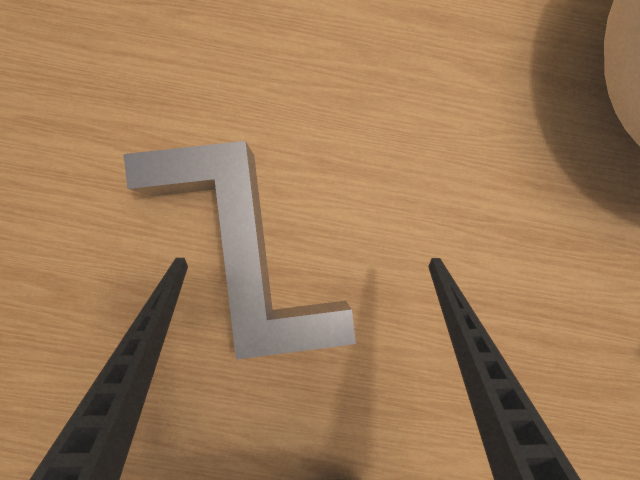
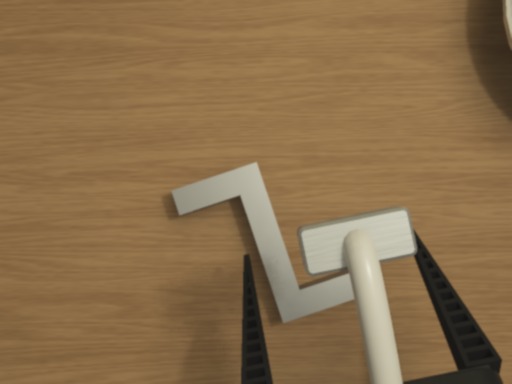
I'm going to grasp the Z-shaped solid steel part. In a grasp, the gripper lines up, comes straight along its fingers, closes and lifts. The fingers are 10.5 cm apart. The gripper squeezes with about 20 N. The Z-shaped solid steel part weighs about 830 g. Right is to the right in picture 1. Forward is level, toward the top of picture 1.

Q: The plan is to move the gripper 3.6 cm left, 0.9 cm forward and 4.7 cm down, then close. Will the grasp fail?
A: No

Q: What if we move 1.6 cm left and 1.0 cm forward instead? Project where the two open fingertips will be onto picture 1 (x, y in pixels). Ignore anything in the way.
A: (147, 239) and (392, 239)

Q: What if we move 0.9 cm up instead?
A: (178, 263) and (437, 263)
